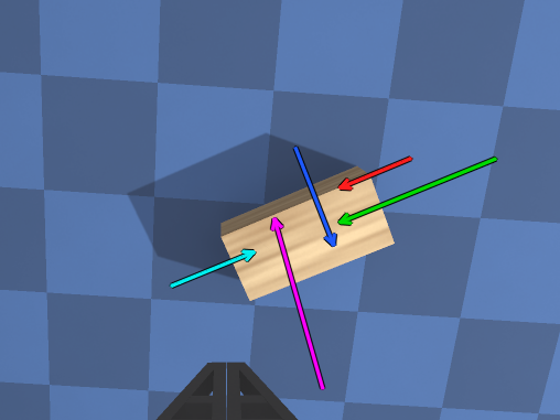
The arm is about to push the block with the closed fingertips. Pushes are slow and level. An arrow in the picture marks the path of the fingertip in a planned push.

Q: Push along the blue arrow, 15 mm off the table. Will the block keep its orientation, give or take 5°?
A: No.
